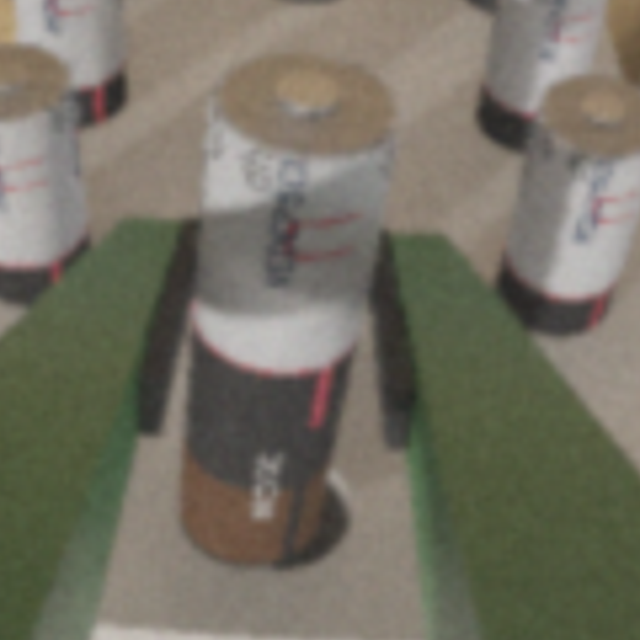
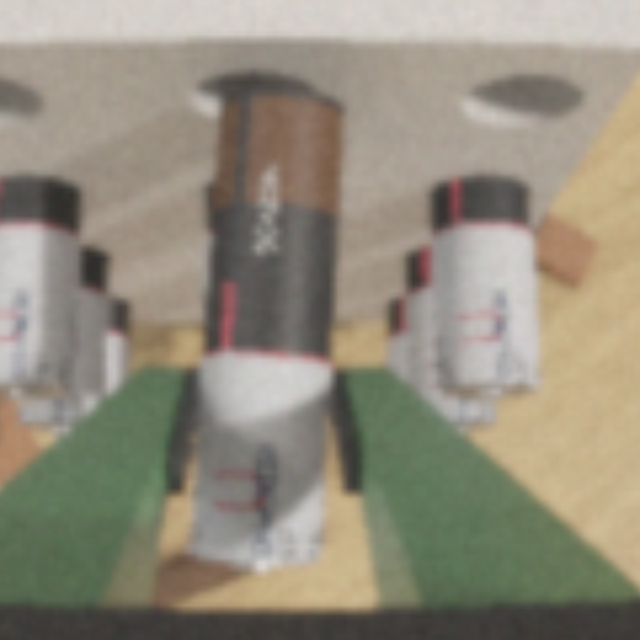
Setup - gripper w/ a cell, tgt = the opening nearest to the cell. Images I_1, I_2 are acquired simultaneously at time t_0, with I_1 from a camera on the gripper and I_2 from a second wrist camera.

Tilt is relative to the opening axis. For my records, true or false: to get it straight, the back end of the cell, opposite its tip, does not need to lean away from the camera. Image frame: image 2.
True
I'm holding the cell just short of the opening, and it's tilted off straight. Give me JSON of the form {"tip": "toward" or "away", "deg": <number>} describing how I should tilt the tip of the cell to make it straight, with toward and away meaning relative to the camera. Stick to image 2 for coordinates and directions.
{"tip": "away", "deg": 6.3}
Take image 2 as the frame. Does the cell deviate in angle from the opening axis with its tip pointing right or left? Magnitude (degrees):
right, 3.5°
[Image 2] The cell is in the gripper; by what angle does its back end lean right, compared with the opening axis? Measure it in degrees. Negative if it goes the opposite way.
-3.5
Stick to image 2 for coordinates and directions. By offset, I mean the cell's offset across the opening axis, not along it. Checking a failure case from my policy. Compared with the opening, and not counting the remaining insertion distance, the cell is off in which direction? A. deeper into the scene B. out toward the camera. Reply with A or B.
B
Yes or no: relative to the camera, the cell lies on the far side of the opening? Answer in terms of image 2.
No
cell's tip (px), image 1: [247, 512]
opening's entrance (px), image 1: [281, 508]
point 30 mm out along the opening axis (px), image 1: [291, 376]
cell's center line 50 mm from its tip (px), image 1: [290, 222]
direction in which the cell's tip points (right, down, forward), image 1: [-0.10, 0.84, 0.53]
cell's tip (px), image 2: [282, 105]
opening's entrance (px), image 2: [253, 97]
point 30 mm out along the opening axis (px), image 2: [252, 293]
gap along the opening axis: 2.2 mm
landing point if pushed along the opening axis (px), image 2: [282, 91]
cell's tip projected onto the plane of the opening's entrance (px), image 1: [247, 521]
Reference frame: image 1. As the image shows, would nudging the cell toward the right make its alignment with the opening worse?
No
